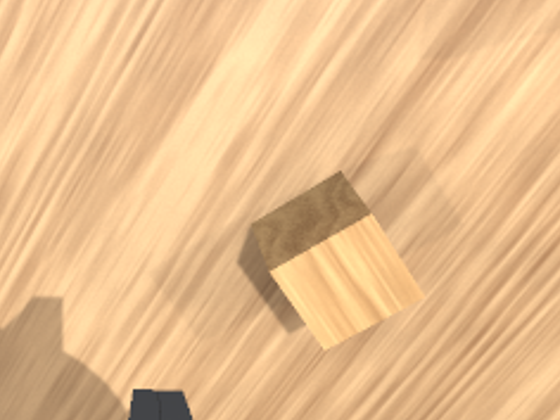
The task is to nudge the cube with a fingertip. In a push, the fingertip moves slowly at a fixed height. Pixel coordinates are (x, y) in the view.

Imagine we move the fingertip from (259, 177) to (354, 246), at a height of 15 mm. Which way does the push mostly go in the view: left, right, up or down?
right

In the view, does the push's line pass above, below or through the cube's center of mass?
Above it

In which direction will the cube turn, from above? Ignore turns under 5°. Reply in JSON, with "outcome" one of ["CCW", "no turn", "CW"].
{"outcome": "CW"}
